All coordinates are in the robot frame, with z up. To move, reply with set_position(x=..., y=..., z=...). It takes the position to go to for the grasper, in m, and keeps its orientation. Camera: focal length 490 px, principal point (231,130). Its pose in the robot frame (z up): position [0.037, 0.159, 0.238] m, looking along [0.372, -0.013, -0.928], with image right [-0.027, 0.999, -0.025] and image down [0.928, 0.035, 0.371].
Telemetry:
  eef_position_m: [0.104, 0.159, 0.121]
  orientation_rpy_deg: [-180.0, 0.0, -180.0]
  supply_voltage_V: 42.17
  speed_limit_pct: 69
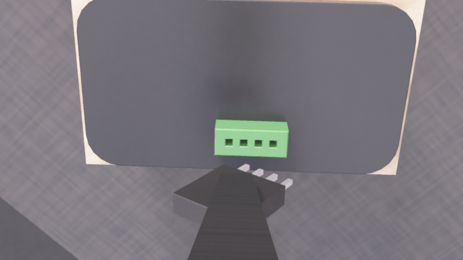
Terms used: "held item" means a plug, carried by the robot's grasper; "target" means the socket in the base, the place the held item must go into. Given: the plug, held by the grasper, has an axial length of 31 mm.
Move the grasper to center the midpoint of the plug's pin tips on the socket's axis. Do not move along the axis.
set_position(x=0.104, y=0.154, z=0.121)
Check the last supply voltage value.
42.17 V
